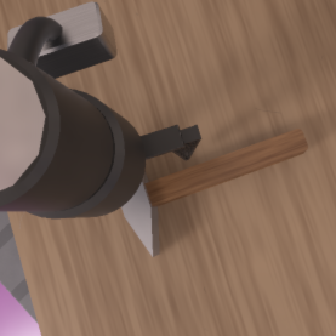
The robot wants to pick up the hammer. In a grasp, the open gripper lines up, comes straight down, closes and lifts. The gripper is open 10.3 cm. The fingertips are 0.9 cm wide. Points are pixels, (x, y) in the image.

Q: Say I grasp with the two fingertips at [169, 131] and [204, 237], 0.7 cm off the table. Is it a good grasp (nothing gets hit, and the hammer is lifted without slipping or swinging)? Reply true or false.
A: true
